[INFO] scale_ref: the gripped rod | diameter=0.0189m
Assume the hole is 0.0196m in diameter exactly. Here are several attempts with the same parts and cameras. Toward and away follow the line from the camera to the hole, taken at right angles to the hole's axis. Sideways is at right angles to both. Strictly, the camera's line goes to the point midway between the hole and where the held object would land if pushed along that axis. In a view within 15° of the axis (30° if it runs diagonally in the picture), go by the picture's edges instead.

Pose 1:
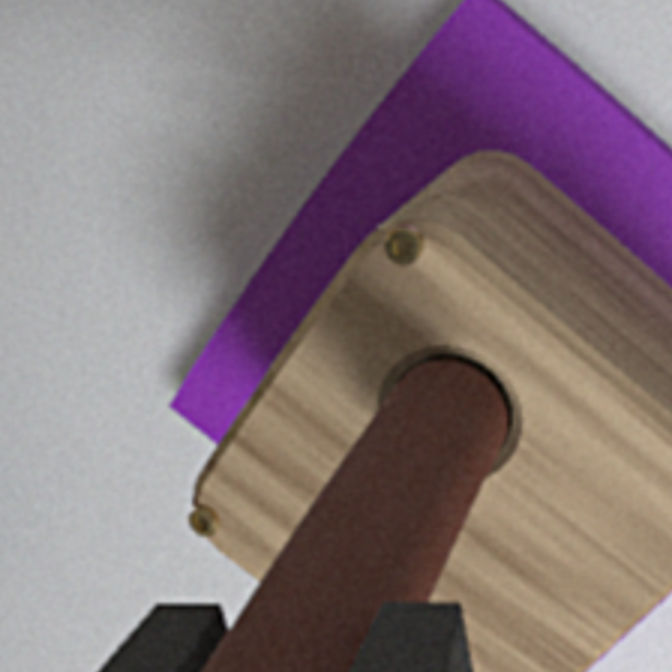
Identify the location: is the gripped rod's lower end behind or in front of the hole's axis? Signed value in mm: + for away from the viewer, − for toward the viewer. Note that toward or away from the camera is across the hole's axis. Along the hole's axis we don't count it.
0.3

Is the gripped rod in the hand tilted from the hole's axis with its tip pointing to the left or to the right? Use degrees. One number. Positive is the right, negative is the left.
0

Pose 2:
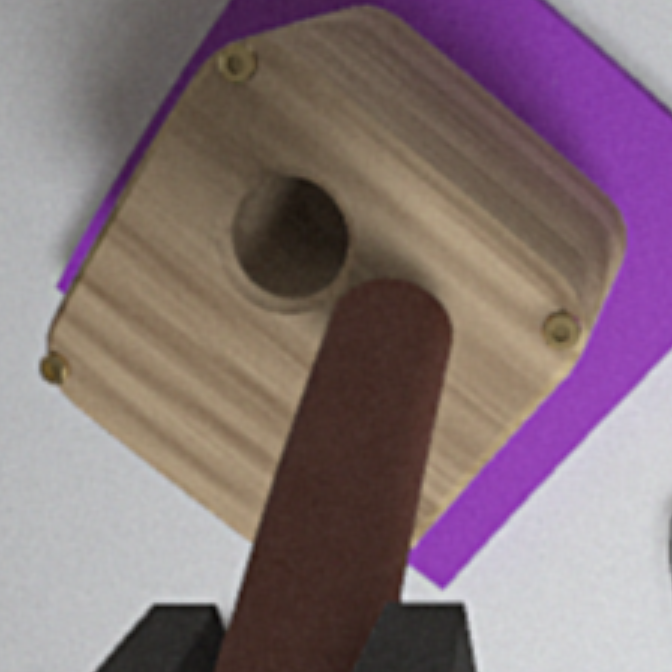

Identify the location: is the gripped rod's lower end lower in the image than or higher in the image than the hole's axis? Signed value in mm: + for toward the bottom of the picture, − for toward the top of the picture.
14.9

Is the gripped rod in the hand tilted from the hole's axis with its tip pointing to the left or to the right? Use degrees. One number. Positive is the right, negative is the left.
-5

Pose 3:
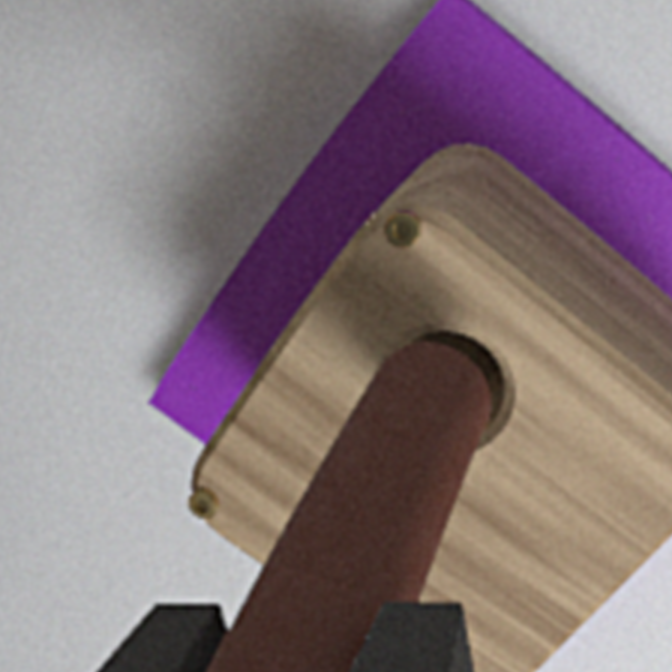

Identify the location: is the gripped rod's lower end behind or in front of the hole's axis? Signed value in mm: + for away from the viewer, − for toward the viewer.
-2.8

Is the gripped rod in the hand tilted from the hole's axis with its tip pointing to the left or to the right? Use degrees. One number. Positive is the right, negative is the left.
1

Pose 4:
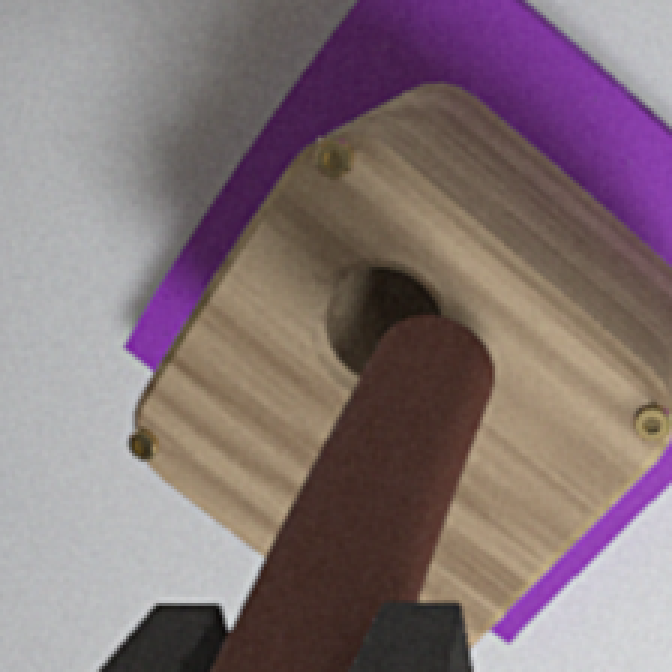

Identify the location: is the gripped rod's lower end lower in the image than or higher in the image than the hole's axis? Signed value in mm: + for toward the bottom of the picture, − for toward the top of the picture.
5.6

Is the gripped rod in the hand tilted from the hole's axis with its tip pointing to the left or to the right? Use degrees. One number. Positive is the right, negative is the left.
-1

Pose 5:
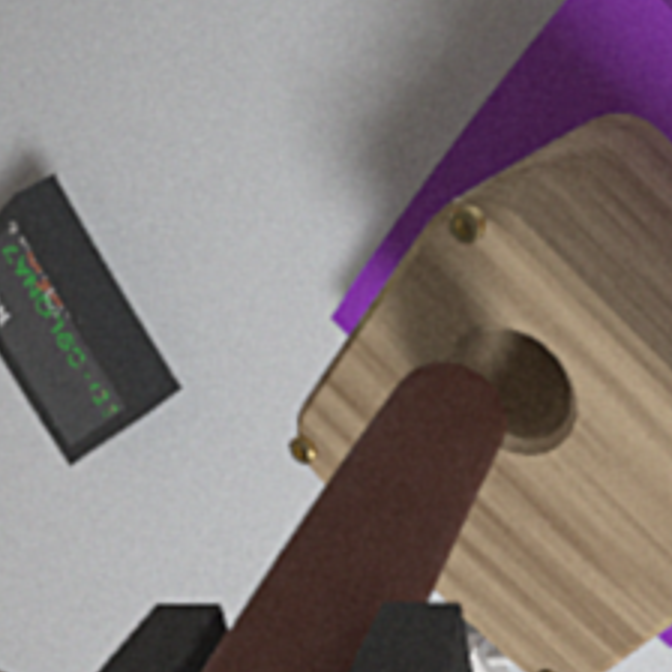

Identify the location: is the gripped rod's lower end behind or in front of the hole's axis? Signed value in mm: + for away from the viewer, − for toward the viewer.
5.5

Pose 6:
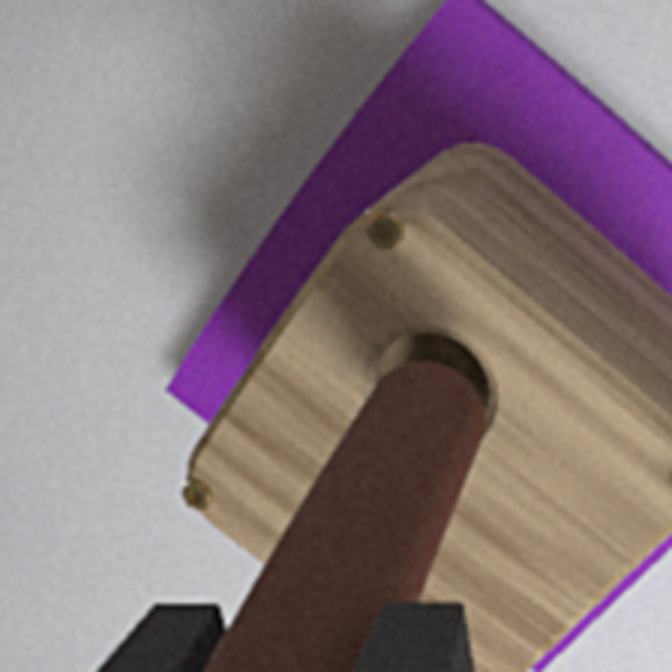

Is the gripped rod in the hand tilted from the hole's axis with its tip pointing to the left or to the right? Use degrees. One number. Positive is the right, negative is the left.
-3

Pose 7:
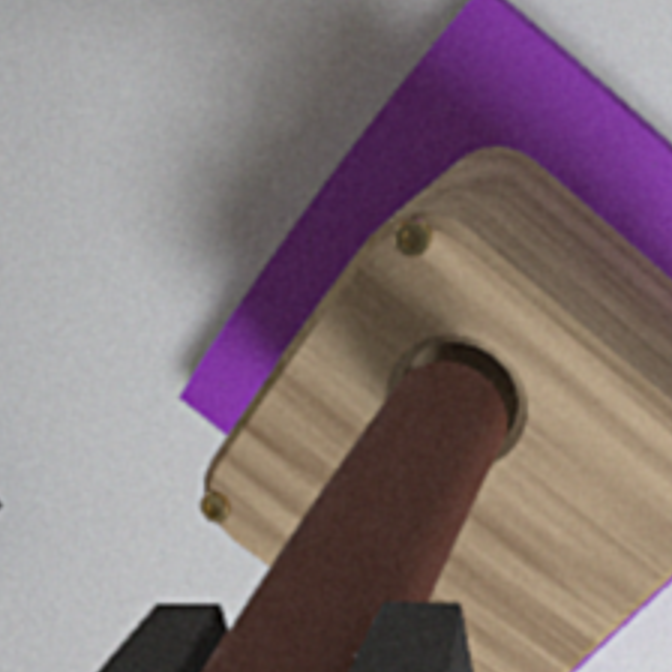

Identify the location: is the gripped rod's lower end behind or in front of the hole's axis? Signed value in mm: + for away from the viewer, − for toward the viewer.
0.0

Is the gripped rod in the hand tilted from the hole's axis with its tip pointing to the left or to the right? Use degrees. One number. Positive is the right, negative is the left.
0

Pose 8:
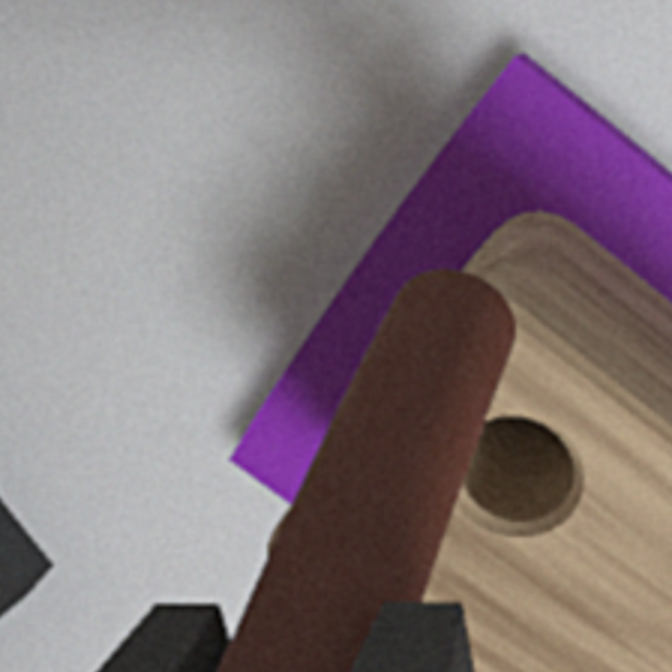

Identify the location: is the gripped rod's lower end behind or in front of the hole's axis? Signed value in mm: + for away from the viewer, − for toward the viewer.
-22.1
